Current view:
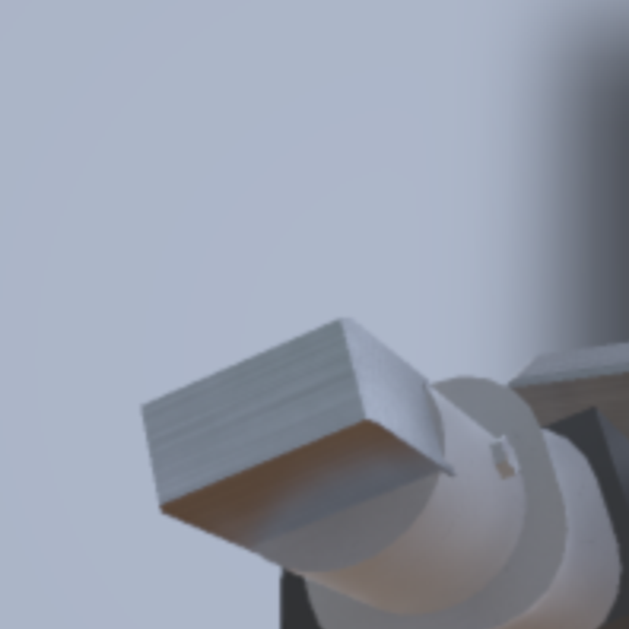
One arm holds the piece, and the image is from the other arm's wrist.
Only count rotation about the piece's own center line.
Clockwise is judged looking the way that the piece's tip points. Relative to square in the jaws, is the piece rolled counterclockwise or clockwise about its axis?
Clockwise
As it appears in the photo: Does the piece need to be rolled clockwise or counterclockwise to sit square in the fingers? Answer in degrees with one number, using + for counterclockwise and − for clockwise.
-15
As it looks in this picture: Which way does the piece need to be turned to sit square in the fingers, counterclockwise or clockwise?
Clockwise
